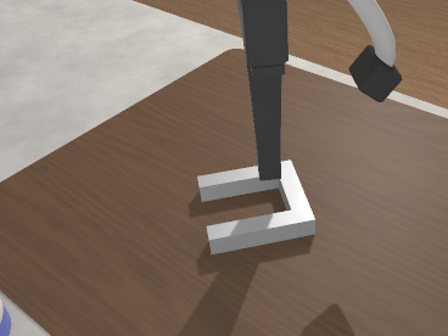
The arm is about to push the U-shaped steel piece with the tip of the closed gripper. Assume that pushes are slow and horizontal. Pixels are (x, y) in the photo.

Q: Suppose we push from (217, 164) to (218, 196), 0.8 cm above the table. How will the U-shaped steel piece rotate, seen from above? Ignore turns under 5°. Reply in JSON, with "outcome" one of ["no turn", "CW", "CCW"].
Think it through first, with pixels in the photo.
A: In the photo, it goes mostly down.
The center of mass is at (262, 202).
The push's line passes left of the center of mass.
Pushing down, left of the center of mass, turns it counterclockwise.
Answer: {"outcome": "CCW"}
